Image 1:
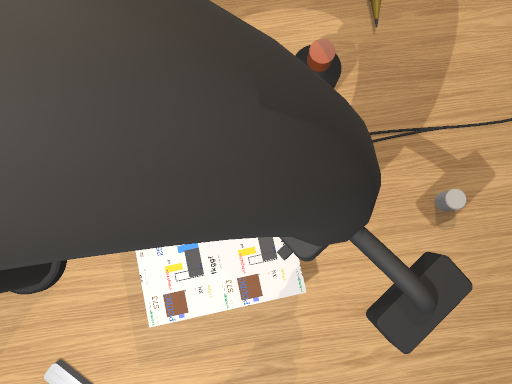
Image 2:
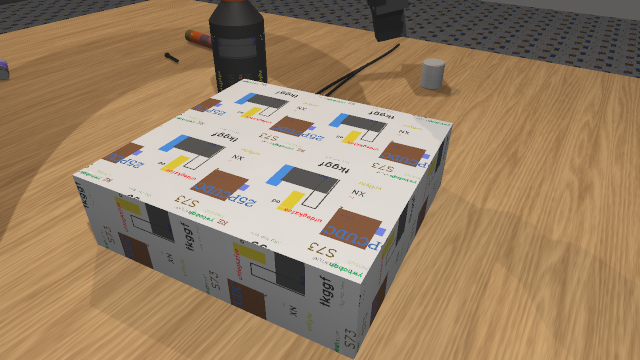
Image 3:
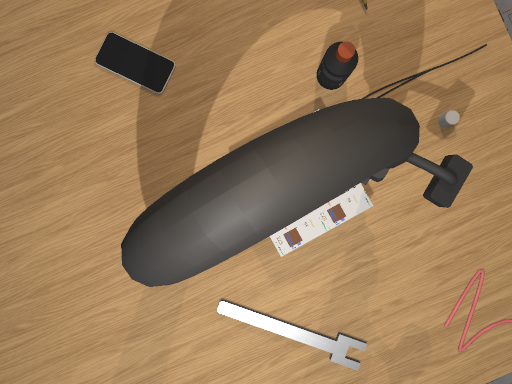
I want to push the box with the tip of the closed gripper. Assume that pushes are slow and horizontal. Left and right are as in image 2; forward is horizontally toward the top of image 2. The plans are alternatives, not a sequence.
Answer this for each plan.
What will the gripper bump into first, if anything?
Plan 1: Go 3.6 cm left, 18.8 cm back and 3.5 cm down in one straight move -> Nothing
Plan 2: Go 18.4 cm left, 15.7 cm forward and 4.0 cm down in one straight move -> The bottle
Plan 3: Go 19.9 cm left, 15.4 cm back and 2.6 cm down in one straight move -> Nothing
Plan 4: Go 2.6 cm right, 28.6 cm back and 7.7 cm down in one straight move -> Nothing
